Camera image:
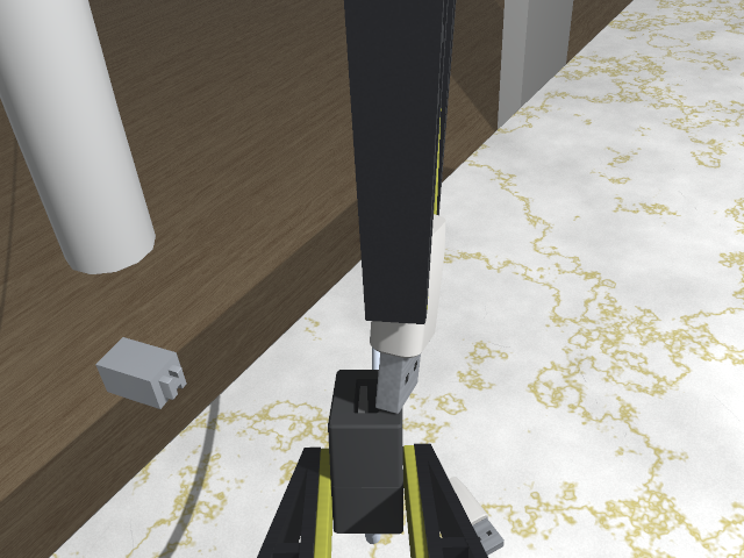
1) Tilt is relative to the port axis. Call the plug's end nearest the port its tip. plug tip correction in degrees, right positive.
5.5
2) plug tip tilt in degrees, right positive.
-5.5
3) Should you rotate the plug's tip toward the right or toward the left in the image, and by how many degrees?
Toward the right, 5.5°
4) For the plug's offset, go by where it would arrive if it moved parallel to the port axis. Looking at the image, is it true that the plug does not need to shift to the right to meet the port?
Yes
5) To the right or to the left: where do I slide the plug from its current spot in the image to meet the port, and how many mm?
To the left, 5.7 mm
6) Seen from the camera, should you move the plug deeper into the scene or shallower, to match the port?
Deeper
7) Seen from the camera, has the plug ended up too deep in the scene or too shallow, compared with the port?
Too shallow
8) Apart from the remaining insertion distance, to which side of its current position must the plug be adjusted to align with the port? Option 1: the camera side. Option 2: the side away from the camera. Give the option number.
2
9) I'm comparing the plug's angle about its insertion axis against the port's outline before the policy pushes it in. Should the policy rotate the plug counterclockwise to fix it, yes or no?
Yes.
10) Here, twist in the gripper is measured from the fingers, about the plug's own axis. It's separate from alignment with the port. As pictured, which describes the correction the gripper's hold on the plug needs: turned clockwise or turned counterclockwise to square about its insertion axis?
It needs to be turned counterclockwise.
